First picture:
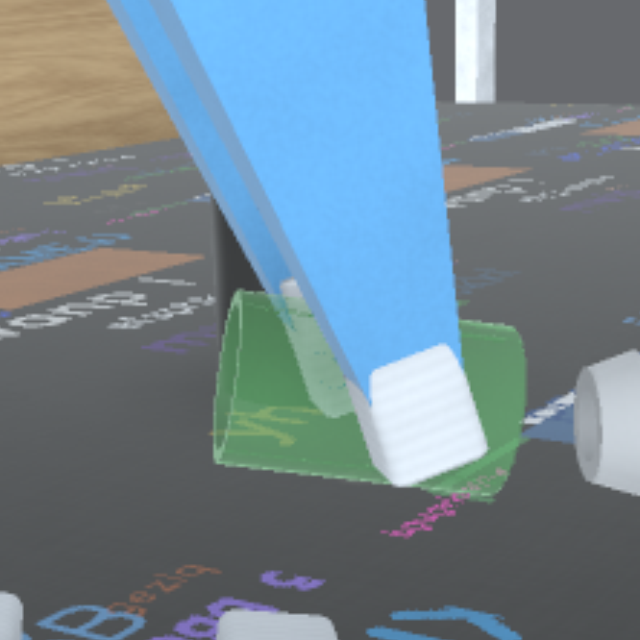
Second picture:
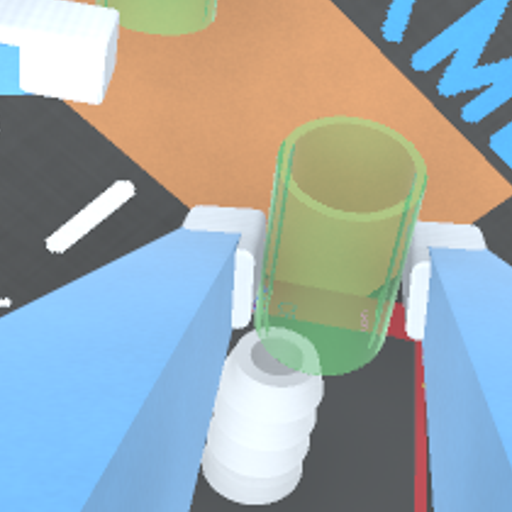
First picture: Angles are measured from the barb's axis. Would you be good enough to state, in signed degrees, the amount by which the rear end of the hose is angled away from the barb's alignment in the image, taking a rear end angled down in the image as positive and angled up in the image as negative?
-9°

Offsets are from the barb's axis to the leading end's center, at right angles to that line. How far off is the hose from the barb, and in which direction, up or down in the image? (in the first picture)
2.0 mm up

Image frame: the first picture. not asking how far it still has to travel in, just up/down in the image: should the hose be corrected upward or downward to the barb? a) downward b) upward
a

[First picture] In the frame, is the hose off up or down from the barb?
up

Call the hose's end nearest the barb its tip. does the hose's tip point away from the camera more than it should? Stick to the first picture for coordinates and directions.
yes

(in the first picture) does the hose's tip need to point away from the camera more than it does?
no

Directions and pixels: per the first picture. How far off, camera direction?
4.8 mm too far from the camera.

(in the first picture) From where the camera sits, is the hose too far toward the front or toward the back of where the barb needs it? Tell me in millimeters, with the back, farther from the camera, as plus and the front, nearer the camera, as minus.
+4.8 mm
